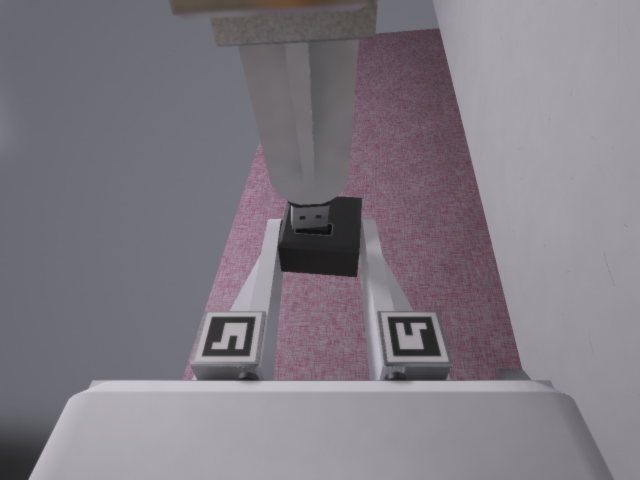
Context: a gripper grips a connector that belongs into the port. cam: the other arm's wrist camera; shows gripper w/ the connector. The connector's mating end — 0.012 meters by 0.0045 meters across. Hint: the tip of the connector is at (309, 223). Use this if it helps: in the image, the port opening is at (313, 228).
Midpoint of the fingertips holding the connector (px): (310, 183)
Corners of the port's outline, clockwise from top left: (296, 222), (332, 224), (331, 235), (294, 232)
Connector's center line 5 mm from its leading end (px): (309, 213)
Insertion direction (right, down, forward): [0.01, 0.63, 0.78]
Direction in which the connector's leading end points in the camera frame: [-0.07, 0.59, 0.81]
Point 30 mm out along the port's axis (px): (310, 159)
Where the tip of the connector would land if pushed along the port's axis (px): (309, 228)
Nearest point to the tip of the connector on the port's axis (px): (313, 223)
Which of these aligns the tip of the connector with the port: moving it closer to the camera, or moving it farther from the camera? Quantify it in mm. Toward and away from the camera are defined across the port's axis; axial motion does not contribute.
0 mm
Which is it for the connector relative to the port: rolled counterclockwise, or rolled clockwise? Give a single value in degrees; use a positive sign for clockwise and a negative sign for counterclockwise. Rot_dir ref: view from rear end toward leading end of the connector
-14
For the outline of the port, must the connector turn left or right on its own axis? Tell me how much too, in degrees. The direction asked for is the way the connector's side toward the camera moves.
14° left
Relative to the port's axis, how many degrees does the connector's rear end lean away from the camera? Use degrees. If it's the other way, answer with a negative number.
-3
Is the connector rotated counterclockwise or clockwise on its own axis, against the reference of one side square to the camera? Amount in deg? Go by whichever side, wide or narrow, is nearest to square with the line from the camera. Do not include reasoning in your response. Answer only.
10° counterclockwise
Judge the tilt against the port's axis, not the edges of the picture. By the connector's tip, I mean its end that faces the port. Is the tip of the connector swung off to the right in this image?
No.
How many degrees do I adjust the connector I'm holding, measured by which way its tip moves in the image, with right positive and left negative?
4°
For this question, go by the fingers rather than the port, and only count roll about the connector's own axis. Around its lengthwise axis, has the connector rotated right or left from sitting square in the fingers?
Right
